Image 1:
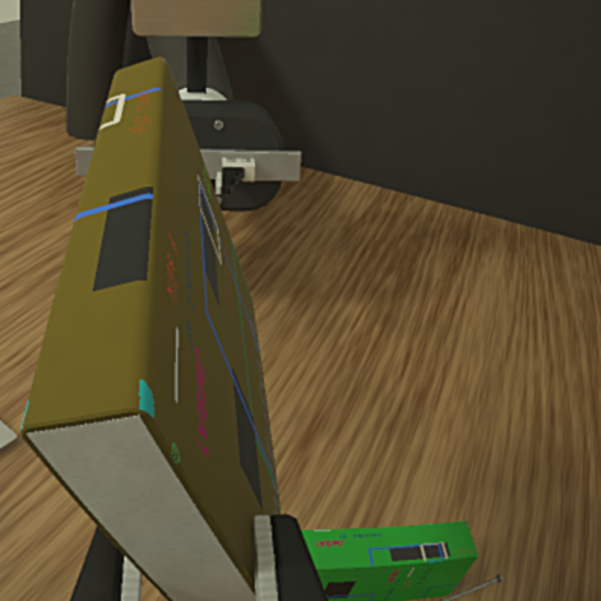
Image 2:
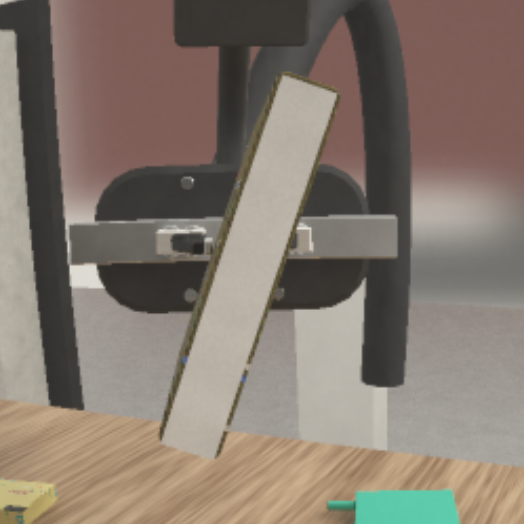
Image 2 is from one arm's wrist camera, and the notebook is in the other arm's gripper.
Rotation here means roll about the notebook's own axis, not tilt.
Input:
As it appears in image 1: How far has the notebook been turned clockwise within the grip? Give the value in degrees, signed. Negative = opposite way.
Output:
-20
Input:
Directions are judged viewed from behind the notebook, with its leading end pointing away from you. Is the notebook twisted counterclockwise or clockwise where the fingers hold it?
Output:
counterclockwise
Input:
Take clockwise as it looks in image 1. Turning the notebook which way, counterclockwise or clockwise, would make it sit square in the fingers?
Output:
clockwise
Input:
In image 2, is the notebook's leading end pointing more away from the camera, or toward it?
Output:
toward
